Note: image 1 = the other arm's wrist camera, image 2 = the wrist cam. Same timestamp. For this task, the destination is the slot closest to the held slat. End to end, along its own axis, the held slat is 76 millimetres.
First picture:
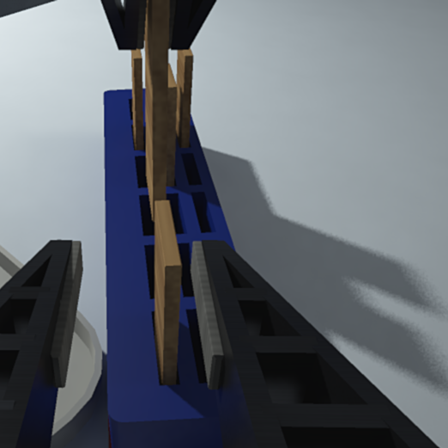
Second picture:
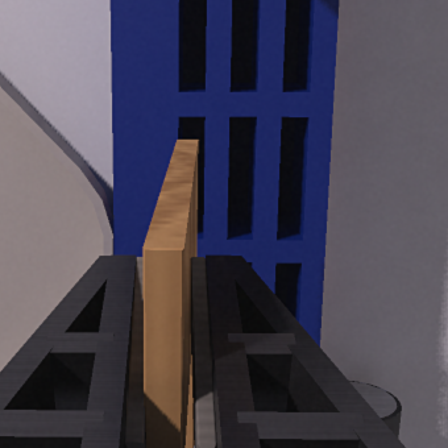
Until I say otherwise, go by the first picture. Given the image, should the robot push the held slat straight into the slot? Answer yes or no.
Yes. It's lined up and straight, so slide it straight in.
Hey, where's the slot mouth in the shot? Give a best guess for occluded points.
(155, 270)
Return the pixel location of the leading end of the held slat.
(155, 196)
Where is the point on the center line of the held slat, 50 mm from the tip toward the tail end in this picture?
(155, 37)
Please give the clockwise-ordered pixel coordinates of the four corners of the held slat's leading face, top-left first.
(146, 175), (157, 174), (165, 221), (152, 221)
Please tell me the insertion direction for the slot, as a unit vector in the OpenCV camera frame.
[0.04, 0.78, 0.63]
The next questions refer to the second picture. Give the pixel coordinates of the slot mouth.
(191, 179)
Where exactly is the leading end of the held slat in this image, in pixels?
(187, 208)
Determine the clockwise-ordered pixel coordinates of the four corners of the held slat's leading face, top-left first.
(177, 139), (198, 139), (196, 274), (176, 274)
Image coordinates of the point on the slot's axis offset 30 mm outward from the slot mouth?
(187, 207)
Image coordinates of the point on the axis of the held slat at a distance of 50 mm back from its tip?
(175, 291)
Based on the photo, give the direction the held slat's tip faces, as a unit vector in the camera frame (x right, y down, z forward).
[0.08, -0.26, 0.96]
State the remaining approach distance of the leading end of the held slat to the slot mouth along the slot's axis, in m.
0.032 m
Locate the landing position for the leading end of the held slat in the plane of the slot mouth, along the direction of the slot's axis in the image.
(191, 177)
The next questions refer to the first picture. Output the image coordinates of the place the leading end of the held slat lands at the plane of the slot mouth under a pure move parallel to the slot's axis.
(155, 269)
